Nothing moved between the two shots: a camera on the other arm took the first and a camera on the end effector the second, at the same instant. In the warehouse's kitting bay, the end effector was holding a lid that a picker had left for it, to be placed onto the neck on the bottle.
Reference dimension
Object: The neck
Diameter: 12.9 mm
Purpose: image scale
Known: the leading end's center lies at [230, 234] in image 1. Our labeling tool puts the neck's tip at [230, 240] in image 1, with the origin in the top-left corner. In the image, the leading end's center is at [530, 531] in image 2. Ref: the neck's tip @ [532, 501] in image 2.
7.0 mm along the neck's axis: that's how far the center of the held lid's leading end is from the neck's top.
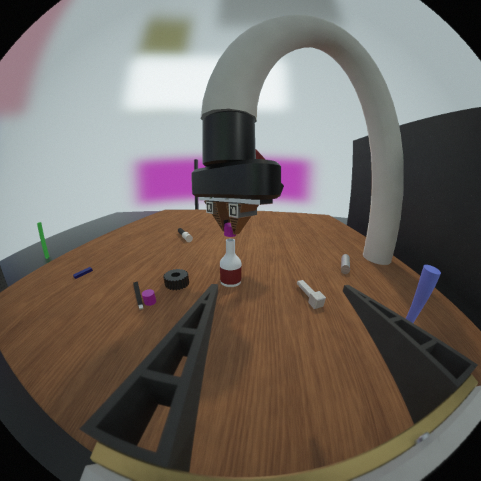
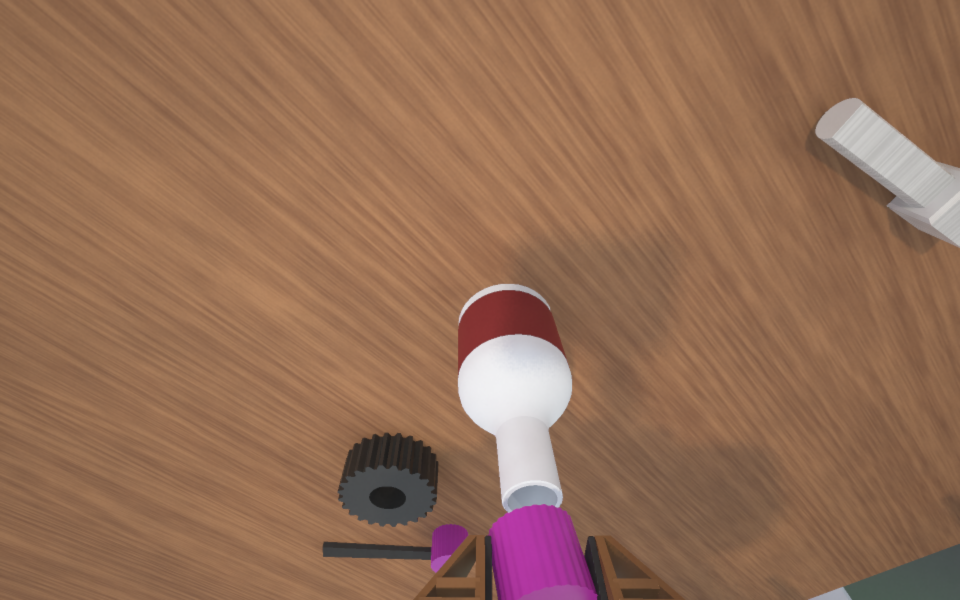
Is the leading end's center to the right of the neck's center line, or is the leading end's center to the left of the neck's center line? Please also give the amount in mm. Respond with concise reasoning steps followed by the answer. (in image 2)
Leading end at [530, 531], neck at [532, 501]
Gap along the axis ≈ 7.0 mm
Pushed straight on, it lands at [525, 499]
Its miss has a component of 6.6 px to the left
Scale that way ≈ 4.75 px/mm
Offset = 6.6 / 4.75 = 1.4 mm
=> 1.4 mm left
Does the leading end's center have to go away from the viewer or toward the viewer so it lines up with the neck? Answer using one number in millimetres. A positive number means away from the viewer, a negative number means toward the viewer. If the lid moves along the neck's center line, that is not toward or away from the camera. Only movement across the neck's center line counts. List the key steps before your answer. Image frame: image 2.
Image 2: leading end at [530, 531], neck at [532, 501]
Image 1: leading end at [230, 234], neck at [230, 240]
Let g be the gap along the axis, d the offset away from image 2's camera, and s the offset to the right in image 2
s ≈ -1.4 mm
In image 2 it looks 5.3 mm out along the axis: 0.83 g + 0.56 d = 5.3
In image 1 it looks 7.2 mm out along the axis: 0.95 g - 0.23 d - 0.22 s = 7.2
Solving: g = 7.0 mm, d = -0.9 mm
=> 0.9
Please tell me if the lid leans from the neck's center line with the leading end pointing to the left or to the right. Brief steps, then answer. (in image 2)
Leading end at [530, 531]
10 mm back along its center line: [543, 583]
If it were straight, that would be at [537, 584]
The difference has a component of 5.9 px to the right
At about 5.61 px/mm, that's 5.9 / 5.61 = 1.1 mm
Its rear end leans asin(1.1 / 10) = 6° that way, so its leading end points to the left
=> Left
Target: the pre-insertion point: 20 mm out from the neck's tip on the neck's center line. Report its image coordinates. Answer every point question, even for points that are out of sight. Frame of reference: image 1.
[230, 225]
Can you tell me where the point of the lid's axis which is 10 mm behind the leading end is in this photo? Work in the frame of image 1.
[230, 227]
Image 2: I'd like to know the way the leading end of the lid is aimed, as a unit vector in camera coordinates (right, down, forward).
[-0.13, -0.53, 0.84]
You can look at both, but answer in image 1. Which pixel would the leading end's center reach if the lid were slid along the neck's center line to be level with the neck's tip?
[230, 239]
